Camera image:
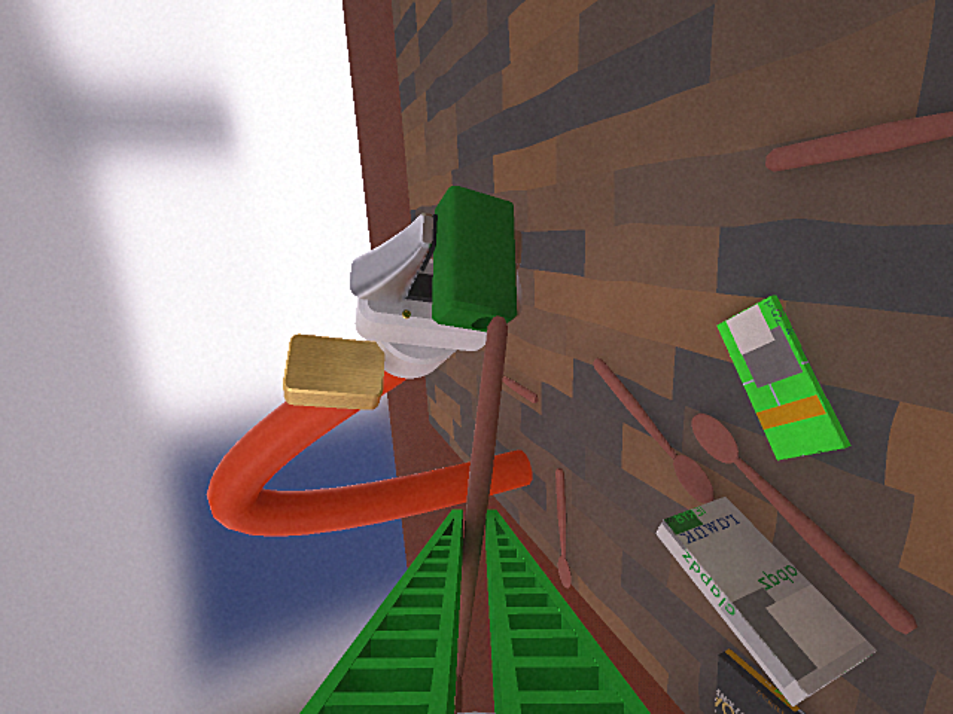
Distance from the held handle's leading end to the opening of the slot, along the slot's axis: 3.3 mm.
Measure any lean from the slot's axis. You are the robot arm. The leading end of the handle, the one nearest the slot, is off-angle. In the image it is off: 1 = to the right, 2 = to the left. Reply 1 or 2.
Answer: 1
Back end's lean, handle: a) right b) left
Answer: b
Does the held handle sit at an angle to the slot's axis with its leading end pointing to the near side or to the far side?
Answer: Far side
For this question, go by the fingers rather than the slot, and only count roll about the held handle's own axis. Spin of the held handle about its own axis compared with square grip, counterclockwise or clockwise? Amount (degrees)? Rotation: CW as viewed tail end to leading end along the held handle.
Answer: Clockwise, 3°
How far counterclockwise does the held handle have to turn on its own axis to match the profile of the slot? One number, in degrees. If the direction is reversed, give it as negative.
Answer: -22
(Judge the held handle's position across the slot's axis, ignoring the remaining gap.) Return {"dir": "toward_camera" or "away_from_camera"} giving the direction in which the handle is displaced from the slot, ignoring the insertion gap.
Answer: {"dir": "toward_camera"}
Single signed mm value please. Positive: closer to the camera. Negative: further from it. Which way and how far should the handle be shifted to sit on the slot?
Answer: -10.9
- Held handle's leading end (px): [498, 320]
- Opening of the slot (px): [484, 323]
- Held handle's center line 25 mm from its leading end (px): [491, 382]
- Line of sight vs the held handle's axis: 64°
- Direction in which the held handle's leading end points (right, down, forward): [0.12, -0.93, 0.35]
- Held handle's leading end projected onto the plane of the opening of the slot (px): [498, 312]
